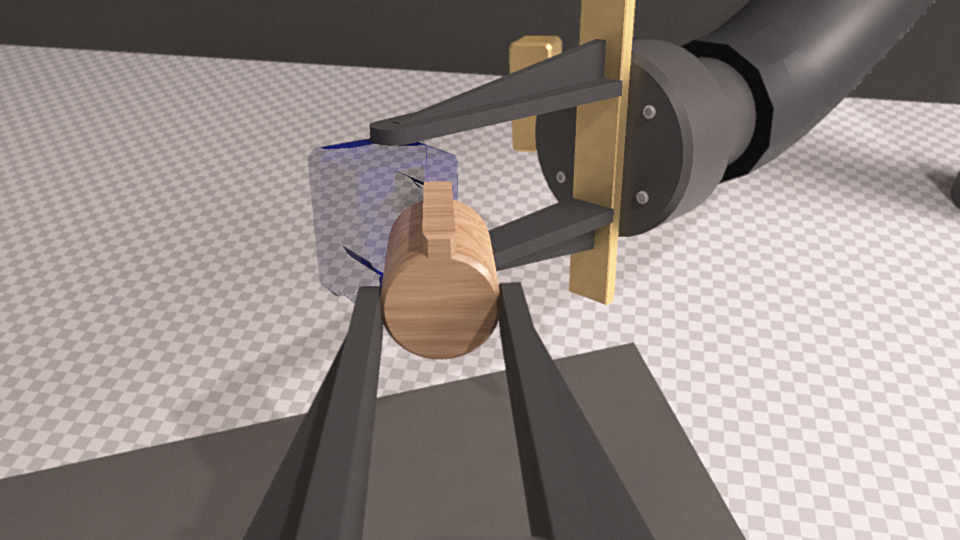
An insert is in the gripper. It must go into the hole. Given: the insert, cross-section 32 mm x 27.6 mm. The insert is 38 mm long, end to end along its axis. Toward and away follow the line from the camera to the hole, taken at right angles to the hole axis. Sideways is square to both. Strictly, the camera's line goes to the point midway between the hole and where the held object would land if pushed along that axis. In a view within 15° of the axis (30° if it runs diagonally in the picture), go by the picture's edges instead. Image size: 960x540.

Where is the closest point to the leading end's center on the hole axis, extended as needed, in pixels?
[445, 251]
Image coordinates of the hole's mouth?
[412, 234]
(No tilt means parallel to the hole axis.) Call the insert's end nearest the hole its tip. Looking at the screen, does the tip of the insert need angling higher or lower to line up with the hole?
Lower
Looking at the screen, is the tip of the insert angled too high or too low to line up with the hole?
Too high
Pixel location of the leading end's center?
[439, 244]
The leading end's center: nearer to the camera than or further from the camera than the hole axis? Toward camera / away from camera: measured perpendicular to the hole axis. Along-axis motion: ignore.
nearer
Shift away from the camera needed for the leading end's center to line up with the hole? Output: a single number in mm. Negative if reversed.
2.9
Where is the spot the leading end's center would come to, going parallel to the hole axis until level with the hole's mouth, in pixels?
[406, 227]
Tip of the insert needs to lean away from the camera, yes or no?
No
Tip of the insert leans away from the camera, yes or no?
Yes
